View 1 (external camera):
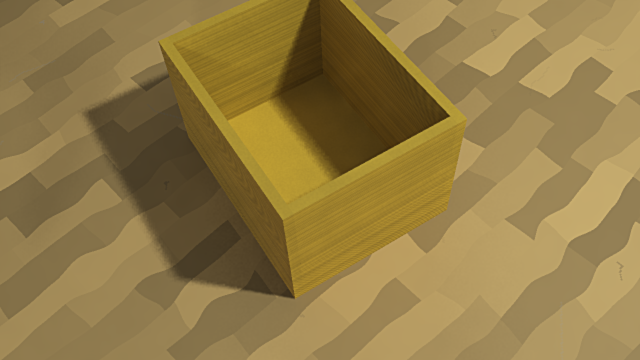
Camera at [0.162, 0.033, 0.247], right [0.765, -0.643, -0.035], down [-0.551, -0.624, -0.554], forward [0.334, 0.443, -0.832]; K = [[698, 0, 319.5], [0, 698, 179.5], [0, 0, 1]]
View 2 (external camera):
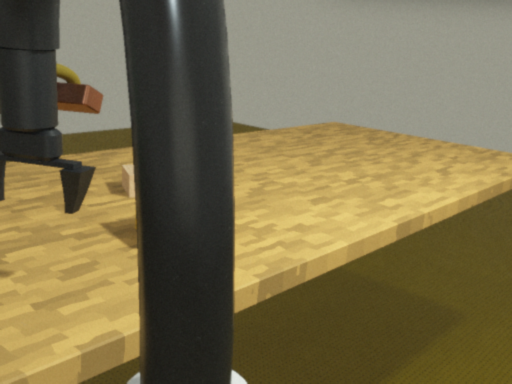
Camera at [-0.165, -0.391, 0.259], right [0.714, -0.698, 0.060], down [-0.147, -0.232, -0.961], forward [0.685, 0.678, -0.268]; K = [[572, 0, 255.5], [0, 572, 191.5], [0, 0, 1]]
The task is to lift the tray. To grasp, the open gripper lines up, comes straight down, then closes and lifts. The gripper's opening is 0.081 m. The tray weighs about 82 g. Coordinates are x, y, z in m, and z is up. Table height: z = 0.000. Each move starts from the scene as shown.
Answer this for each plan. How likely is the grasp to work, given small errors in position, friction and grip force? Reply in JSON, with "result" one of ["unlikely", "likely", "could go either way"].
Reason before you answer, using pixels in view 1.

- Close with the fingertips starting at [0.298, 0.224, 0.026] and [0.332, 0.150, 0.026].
Open fingertips: [295, 19] and [467, 73]
Their height above the table: 0.026 m
Way in: clear.
The fingers overlap it by 0.034 m from their tips.
They meet a corner or a slope.
That's too steep for friction to hold.
Answer: {"result": "unlikely"}

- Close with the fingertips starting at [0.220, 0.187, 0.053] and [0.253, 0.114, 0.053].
Open fingertips: [184, 121] and [395, 201]
Their height above the table: 0.053 m
Way in: clear.
The fingers overlap it by 0.006 m from their tips.
They meet a corner or a slope.
That's too steep for friction to hold.
Answer: {"result": "unlikely"}

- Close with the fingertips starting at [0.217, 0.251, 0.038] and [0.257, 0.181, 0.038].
Open fingertips: [100, 56] and [282, 104]
Their height above the table: 0.038 m
Way in: clear.
The fingers overlap it by 0.021 m from their tips.
Width at the pads: 0.014 m
Once gripped, the pads press on it about 20° from head-on.
Weight: about 82 g
Center of mass: [309, 136], 0.054 m horizontally from the middle of where it's gripped
The pads can hold that.
Answer: {"result": "likely"}

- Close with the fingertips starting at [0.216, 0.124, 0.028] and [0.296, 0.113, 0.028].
Open fingertips: [291, 281] and [476, 174]
Their height above the table: 0.028 m
Way in: clear.
The fingers overlap it by 0.032 m from their tips.
Width at the pads: 0.071 m
Once gripped, the pads press on it about 10° from head-on.
Weight: about 82 g
Center of mass: [309, 136], 0.046 m horizontally from the middle of where it's gripped
The pads can hold that.
Answer: {"result": "likely"}

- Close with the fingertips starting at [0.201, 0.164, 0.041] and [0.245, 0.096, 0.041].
Open fingertips: [183, 211] and [412, 269]
Their height above the table: 0.041 m
Way in: clear.
The fingers overlap it by 0.019 m from their tips.
They meet a corner or a slope.
That's too steep for friction to hold.
Answer: {"result": "unlikely"}
